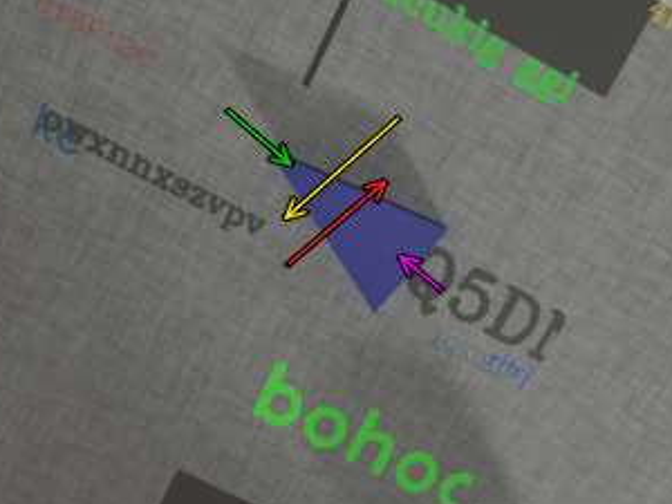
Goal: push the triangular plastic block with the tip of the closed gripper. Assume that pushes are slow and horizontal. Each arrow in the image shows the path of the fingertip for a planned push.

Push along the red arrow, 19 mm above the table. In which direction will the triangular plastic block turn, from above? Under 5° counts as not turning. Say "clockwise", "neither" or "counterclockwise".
clockwise
